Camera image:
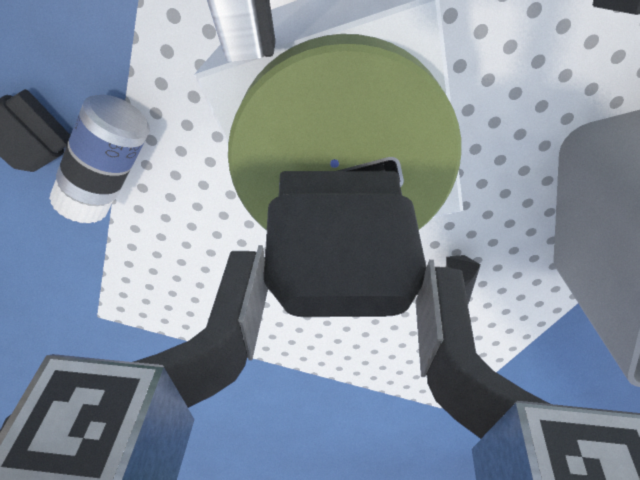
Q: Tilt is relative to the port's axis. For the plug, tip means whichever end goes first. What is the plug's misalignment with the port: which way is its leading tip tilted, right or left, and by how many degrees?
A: Left, 2 degrees

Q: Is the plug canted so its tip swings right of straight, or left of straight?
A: Left

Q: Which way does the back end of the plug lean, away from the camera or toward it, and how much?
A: Away from the camera, 16 degrees.

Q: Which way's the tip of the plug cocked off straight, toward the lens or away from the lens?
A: Toward

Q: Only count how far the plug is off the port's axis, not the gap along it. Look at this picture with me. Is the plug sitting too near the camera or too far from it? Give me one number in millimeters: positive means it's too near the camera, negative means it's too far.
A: +3.1 mm

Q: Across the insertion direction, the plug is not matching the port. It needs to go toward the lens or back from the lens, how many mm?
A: Back from the lens, 3.1 mm.

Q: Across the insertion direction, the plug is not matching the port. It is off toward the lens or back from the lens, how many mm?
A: Toward the lens, 3.1 mm.

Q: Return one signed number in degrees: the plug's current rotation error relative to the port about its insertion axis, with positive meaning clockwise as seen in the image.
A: 19

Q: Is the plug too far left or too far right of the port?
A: left

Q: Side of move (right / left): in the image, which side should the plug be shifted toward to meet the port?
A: Right

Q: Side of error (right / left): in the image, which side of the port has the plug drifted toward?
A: Left

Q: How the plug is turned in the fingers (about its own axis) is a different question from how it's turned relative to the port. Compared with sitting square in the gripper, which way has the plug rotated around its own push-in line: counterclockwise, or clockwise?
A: It has rotated clockwise, by 2 degrees.
